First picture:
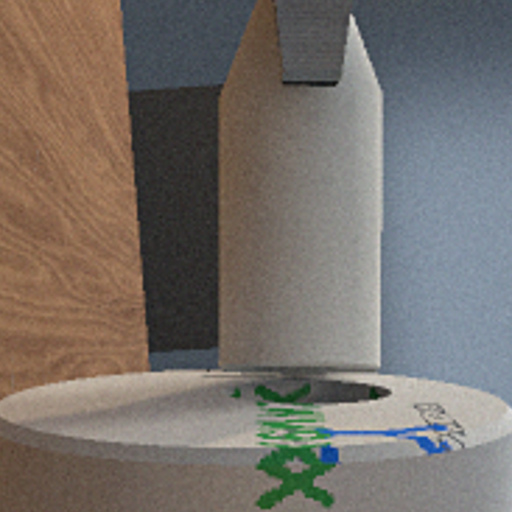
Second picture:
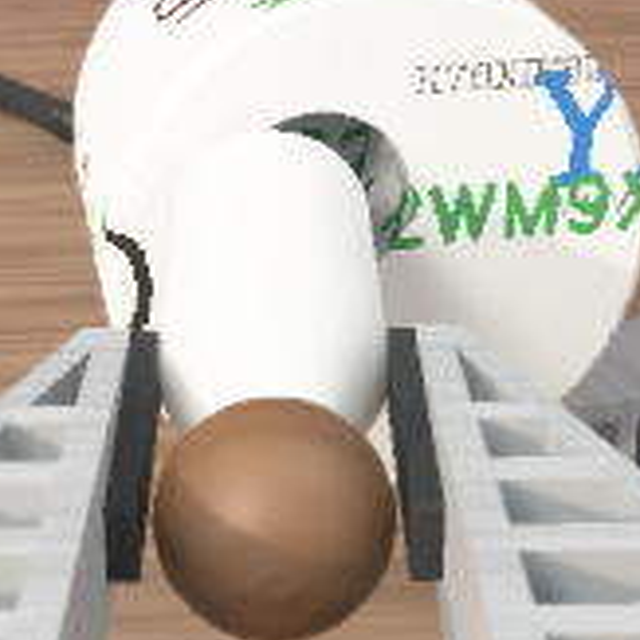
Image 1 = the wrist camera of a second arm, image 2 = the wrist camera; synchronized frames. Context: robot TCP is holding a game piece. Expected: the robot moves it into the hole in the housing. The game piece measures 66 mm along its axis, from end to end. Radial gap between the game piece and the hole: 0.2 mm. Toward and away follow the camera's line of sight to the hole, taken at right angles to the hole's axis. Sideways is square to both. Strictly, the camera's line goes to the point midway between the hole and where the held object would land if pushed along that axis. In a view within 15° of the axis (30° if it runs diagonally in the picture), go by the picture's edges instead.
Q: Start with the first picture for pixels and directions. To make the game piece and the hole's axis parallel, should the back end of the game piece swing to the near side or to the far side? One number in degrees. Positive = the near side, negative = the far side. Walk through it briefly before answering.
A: If it were straight, the game piece would be seen about 83° from end-on
It's seen about 93° from end-on
Its back end leans 93 - 83 = 10° to the far side, so its leading end points to the near side
Final answer: 10
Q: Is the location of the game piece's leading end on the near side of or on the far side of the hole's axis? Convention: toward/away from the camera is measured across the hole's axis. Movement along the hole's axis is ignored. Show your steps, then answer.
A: The first picture: leading end at (299, 370), hole at (306, 391)
The second picture: leading end at (271, 219), hole at (317, 202)
Let g be the gap along the axis, d the offset away from the first picture's camera, and s the offset to the right in the first picture
s ≈ -1.0 mm
In the first picture it looks 2.6 mm out along the axis: 0.99 g + 0.14 d = 2.6
In the second picture it looks -5.1 mm across the axis (right is positive): -0.88 d + 0.47 s = -5.1
Solving: g = 1.9 mm, d = 5.3 mm
Final answer: far side
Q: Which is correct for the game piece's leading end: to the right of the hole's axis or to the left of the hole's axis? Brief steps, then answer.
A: Leading end at (299, 370), hole at (306, 391)
Gap along the axis ≈ 1.9 mm
Pushed straight in, it lands at (299, 385)
Its miss has a component of 7.7 px left
Scale that way ≈ 7.98 px/mm
Offset = 7.7 / 7.98 = 1.0 mm
Final answer: left
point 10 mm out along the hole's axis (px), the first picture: (307, 309)
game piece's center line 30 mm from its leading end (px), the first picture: (300, 133)
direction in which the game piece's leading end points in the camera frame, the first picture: [-0.01, 1.00, 0.02]
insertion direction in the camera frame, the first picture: [0.00, 0.98, 0.20]
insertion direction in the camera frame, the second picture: [-0.18, -0.38, 0.91]
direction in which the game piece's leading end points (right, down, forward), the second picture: [-0.01, -0.38, 0.92]
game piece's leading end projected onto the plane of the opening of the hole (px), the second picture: (268, 213)
